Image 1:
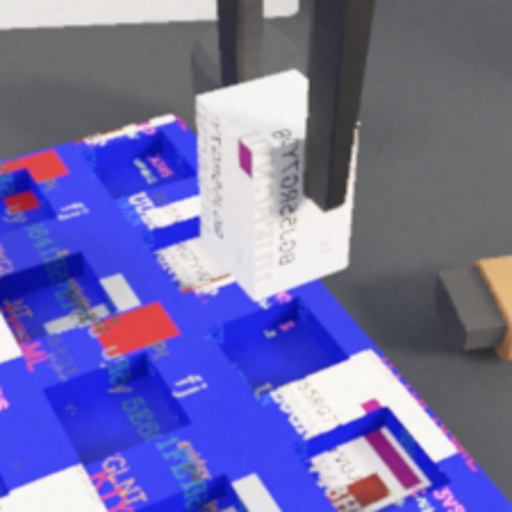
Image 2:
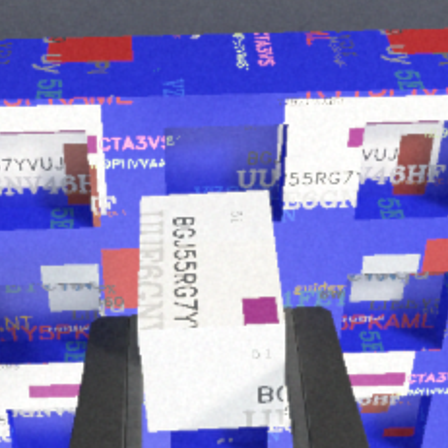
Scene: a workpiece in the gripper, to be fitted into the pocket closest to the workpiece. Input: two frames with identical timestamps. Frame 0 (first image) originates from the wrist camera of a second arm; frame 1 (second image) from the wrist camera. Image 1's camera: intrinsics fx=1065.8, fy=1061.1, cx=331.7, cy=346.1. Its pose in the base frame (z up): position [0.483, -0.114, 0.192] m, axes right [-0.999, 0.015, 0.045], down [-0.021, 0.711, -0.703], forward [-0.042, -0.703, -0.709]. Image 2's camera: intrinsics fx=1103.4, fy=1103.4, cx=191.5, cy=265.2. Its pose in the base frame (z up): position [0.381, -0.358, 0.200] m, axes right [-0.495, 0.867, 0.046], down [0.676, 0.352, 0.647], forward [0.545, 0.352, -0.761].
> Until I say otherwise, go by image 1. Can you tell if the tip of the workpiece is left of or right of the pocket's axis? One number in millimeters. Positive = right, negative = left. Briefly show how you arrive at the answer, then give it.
Tip at [273, 254], pocket at [278, 344]
Gap along the axis ≈ 22.1 mm
Pushed straight in, it lands at [272, 329]
Its miss has a component of 5.7 px left
Scale that way ≈ 4.47 px/mm
Offset = 5.7 / 4.47 = 1.3 mm
So: -1.3
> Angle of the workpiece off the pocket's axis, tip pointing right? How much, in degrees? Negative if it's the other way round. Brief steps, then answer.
Tip at [273, 254]
30 mm back along its center line: [276, 132]
If it were straight, that would be at [274, 135]
The difference has a component of 1.6 px right
At about 5.23 px/mm, that's 1.6 / 5.23 = 0.3 mm
Its rear end leans asin(0.3 / 30) = 1° that way, so its tip points left
So: -1
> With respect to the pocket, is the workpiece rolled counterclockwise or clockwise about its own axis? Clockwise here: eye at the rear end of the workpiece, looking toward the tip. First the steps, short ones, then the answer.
Across its tip, its midline runs from [227, 271] to [317, 239]
Matched to the pocket, that would run from [226, 269] to [318, 240]
So it's rolled about 3° counterclockwise
So: Counterclockwise
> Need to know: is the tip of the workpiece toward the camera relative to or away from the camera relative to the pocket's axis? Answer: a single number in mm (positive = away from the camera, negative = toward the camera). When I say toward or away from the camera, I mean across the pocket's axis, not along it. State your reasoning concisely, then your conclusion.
Image 1: tip at [273, 254], pocket at [278, 344]
Image 2: tip at [207, 243], pocket at [225, 176]
Let g be the gap along the axis, d the offset away from image 1's camera, and s the offset to the right in image 1
s ≈ -1.3 mm
In image 1 it looks 19.0 mm out along the axis: 0.7 g + 0.71 d = 19.0
In image 2 it looks 11.5 mm out along the axis: 0.59 g - 0.47 d - 0.66 s = 11.5
Solving: g = 22.0 mm, d = 5.0 mm
So: +5.0
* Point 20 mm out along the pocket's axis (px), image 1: [279, 277]
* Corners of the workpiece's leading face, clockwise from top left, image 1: [201, 242], [290, 212], [346, 267], [254, 301]
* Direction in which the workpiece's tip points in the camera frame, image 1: [-0.05, 0.73, 0.68]
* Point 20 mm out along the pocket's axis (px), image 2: [232, 240]
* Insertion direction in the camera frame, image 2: [-0.05, -0.65, 0.76]
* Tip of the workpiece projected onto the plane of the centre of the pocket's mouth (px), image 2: [200, 172]
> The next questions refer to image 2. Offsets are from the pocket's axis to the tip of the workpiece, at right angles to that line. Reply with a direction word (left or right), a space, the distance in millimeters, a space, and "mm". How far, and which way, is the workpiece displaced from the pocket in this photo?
left 4.8 mm
